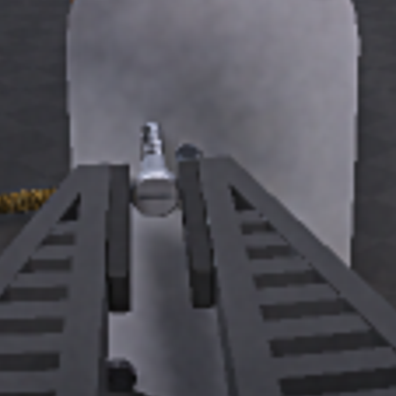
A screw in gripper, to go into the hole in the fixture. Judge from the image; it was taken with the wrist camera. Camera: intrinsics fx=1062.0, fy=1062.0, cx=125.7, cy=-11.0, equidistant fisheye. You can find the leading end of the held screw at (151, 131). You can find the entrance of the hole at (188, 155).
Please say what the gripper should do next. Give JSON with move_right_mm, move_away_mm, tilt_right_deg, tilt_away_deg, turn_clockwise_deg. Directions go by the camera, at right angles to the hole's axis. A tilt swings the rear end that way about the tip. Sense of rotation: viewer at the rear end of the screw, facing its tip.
{"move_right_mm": 5.3, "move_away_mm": 5.0, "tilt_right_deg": -3, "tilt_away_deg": 2, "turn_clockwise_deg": 0}
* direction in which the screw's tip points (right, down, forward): [0.00, -0.19, 0.98]
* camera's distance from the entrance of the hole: 15.2 cm
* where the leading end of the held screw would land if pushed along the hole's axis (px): (153, 120)
